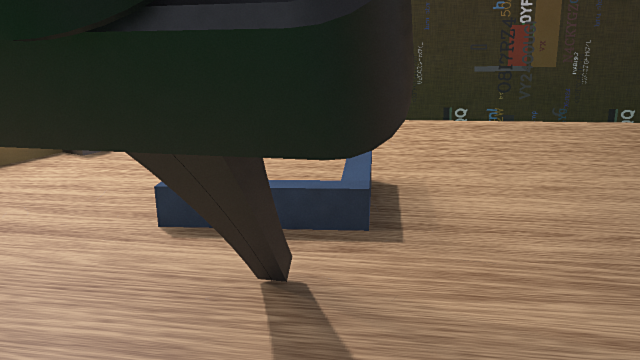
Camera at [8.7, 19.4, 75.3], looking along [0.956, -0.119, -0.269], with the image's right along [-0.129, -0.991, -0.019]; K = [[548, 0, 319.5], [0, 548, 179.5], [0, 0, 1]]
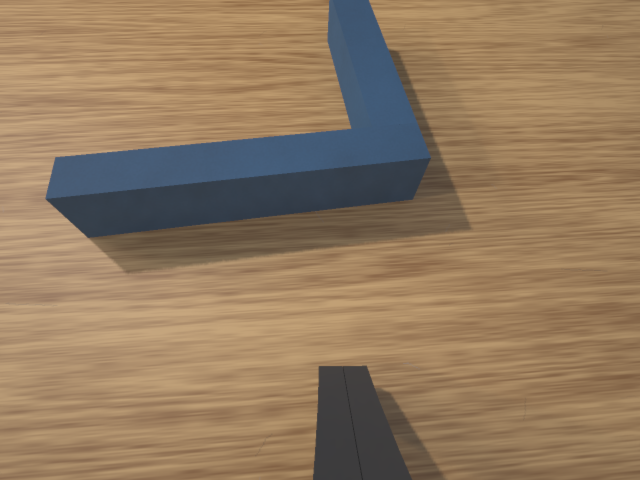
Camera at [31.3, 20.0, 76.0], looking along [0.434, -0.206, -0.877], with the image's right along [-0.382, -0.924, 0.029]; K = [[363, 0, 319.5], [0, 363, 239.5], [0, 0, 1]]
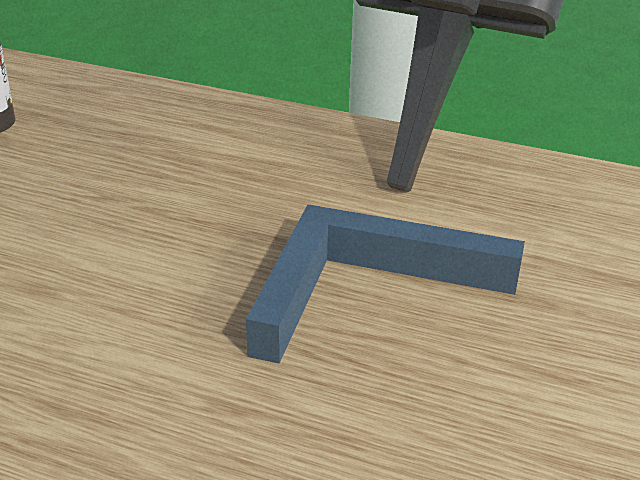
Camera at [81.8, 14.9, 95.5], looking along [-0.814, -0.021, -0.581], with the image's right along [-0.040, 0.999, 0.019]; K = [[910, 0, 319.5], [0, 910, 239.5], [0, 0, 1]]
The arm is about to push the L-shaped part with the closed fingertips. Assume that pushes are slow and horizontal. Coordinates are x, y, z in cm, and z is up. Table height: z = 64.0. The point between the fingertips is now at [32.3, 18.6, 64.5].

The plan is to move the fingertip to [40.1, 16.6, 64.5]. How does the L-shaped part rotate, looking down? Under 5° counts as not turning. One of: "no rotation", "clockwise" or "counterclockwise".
no rotation

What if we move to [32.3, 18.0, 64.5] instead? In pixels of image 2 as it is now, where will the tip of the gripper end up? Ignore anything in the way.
[358, 374]
